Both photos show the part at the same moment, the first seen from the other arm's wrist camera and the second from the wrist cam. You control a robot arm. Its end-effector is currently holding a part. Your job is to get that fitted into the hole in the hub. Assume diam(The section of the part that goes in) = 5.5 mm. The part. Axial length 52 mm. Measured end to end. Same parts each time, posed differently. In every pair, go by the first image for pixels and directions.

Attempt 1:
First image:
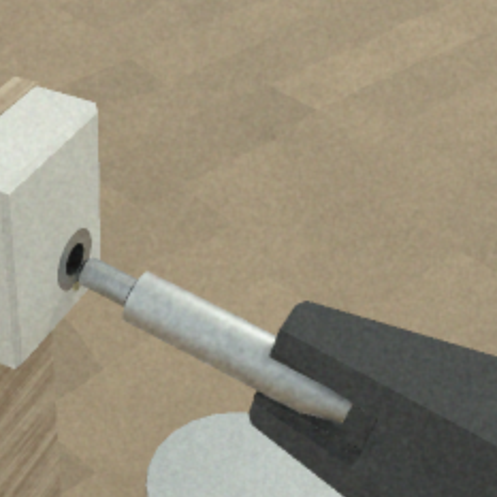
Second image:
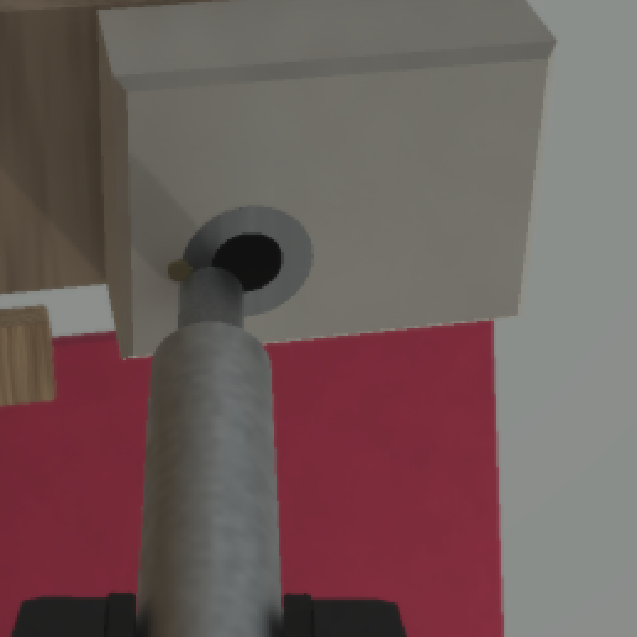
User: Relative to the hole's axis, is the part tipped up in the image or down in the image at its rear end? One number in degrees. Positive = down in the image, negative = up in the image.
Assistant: 7
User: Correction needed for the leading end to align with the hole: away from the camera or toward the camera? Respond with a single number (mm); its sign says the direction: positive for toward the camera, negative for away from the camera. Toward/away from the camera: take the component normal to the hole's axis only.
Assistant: 3.6
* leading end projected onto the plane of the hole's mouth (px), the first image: [80, 267]

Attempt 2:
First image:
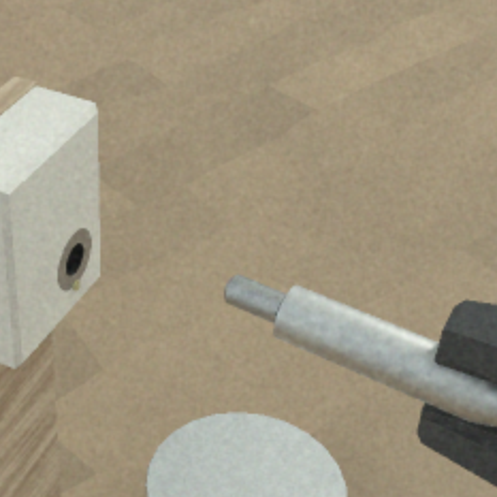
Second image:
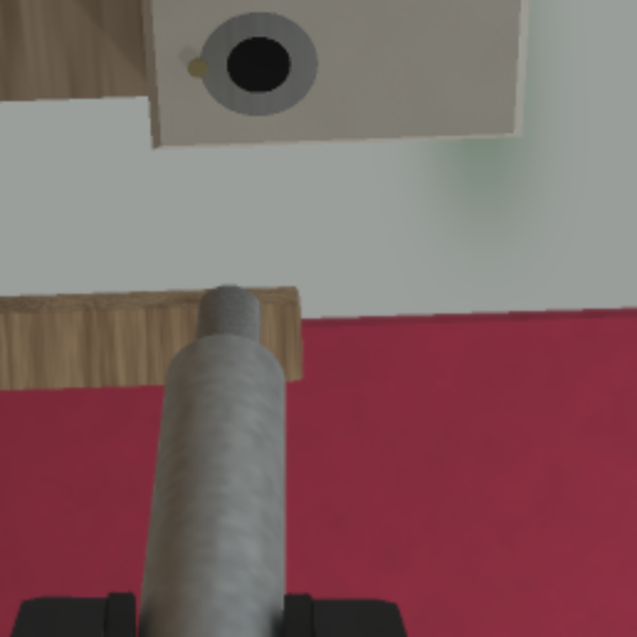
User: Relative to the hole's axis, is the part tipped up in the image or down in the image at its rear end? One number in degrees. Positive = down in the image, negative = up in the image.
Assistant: 4
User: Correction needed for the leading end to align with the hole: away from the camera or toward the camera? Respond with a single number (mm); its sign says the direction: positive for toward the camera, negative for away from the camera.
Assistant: 9.6
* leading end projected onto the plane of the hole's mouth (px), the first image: [103, 244]

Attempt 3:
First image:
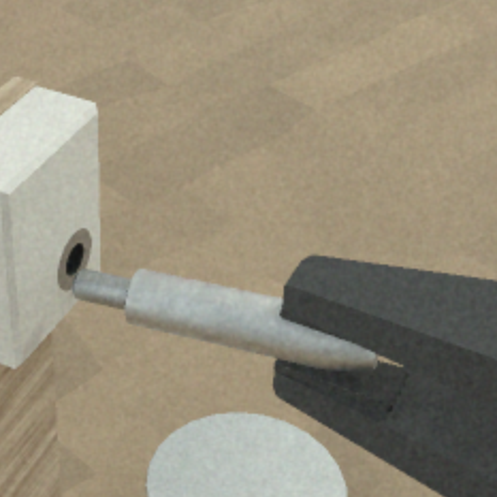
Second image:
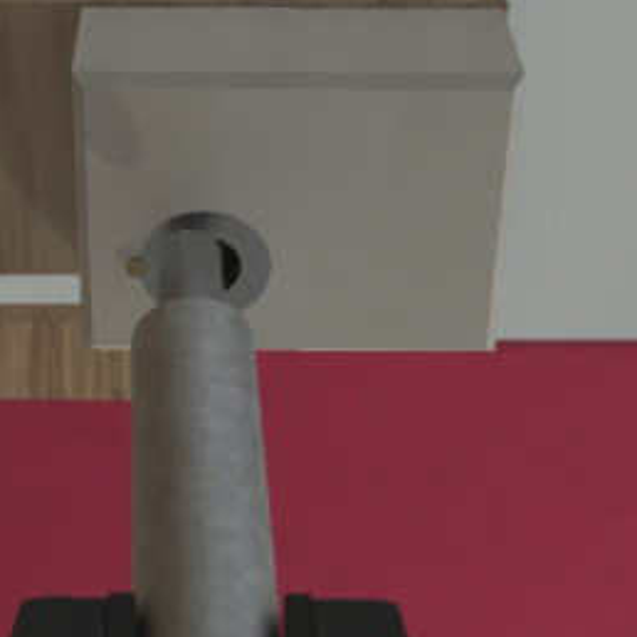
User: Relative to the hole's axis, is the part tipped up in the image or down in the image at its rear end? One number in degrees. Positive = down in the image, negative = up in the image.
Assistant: -7
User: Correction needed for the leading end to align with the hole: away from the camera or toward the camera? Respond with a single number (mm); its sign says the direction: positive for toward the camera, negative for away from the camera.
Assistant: -1.8
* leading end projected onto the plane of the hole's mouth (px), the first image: [63, 278]

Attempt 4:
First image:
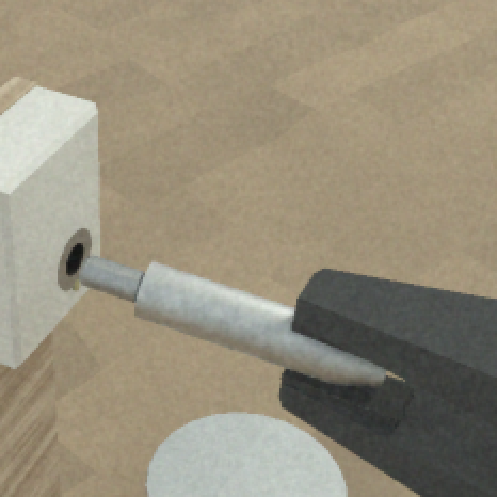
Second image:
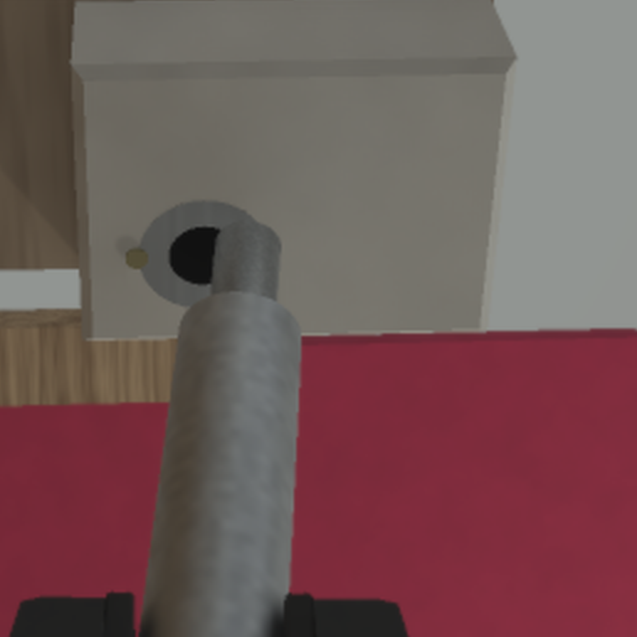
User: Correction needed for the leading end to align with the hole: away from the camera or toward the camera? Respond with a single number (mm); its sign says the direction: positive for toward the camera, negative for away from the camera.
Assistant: -6.2
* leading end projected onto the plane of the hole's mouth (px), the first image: [58, 259]

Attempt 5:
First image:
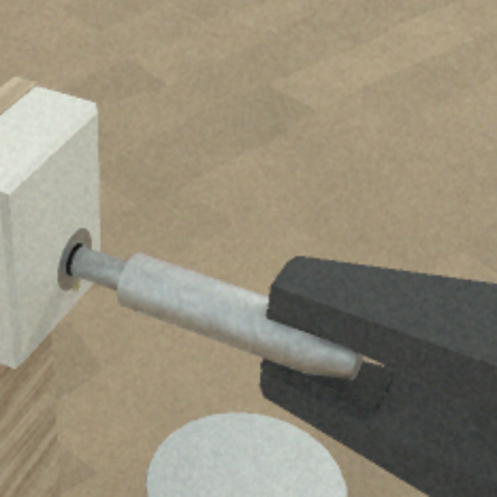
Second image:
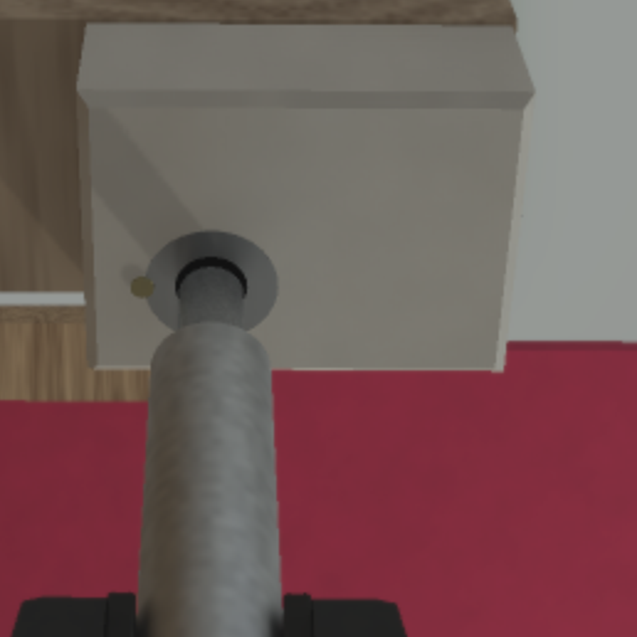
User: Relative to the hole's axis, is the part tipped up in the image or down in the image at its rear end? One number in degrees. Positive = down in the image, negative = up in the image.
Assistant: 0
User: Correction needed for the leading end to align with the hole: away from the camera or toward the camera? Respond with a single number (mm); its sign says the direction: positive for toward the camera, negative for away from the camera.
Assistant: 0.0
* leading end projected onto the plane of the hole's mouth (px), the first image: [74, 259]

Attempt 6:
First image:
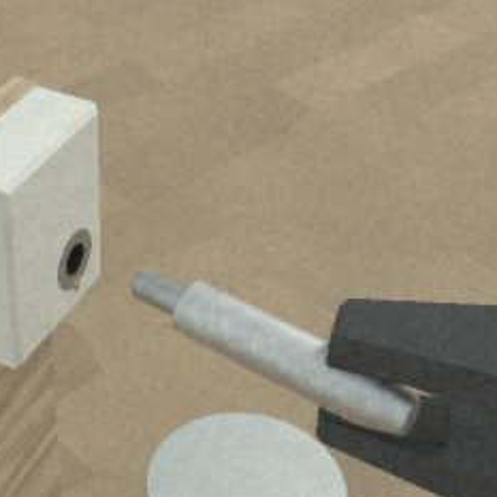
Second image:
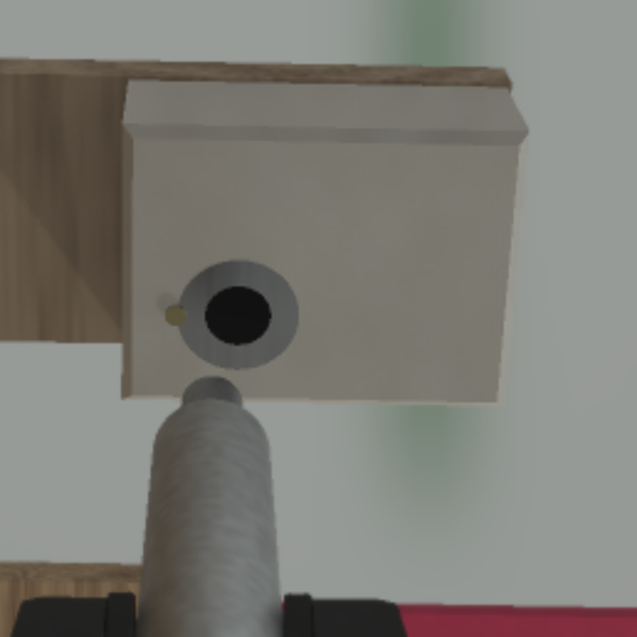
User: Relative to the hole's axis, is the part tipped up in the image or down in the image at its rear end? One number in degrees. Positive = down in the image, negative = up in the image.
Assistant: 6
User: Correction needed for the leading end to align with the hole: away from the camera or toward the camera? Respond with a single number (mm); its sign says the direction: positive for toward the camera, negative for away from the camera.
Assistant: 3.6
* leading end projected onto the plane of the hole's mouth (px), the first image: [82, 261]
